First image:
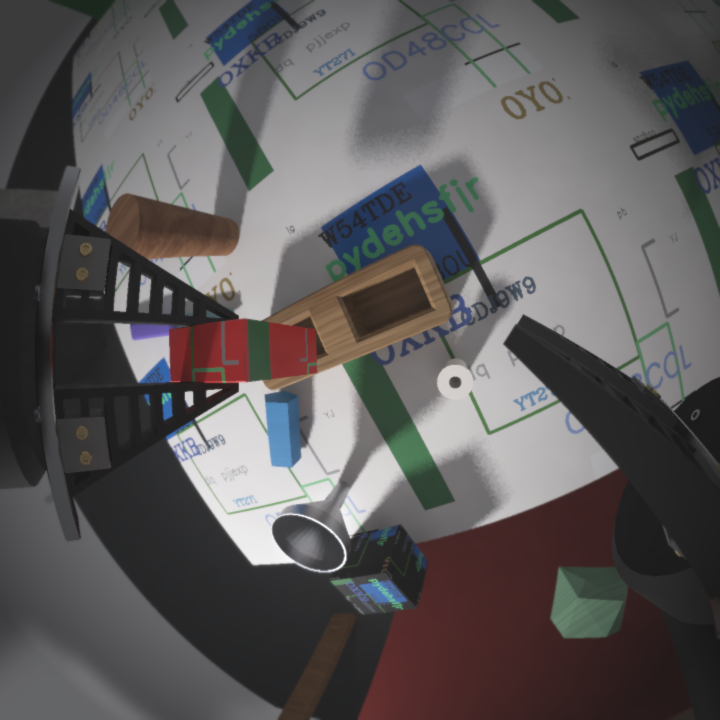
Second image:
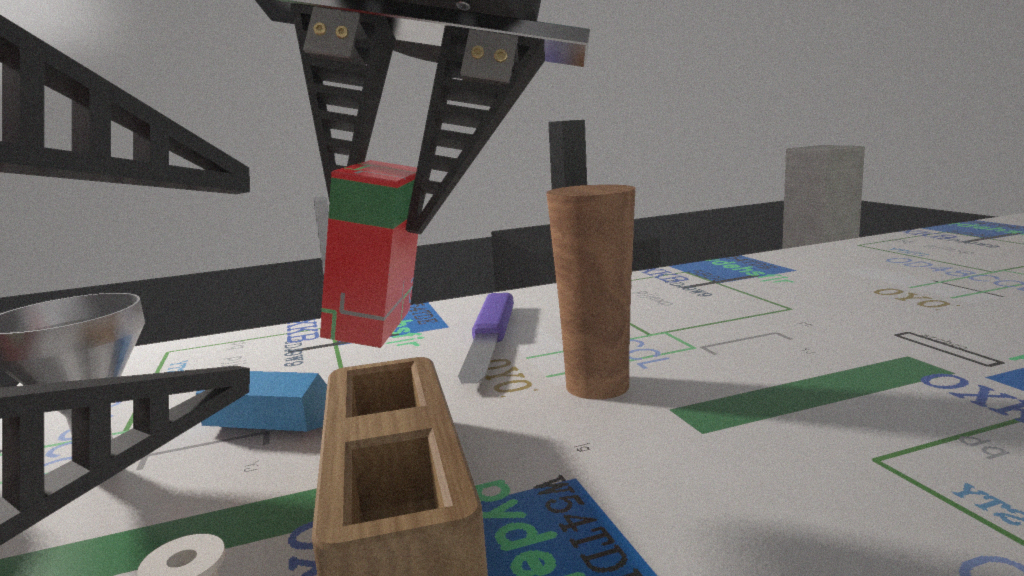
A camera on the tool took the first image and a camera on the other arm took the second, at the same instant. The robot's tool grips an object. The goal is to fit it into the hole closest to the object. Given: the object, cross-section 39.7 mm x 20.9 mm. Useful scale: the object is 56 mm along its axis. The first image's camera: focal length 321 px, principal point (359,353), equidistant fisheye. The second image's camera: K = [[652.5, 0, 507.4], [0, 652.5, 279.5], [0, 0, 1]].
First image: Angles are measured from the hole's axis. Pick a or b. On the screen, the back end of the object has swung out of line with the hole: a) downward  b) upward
b
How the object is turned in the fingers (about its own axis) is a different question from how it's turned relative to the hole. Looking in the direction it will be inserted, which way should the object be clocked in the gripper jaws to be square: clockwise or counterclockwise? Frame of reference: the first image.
Clockwise
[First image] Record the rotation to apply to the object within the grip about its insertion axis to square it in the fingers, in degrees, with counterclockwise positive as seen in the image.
-3°
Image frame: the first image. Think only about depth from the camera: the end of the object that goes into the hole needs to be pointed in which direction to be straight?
Toward the camera
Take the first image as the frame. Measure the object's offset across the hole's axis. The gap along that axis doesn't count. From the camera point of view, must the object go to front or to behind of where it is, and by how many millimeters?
To behind, 14.8 mm
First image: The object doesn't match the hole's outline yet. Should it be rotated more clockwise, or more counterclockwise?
It should be rotated more counterclockwise.
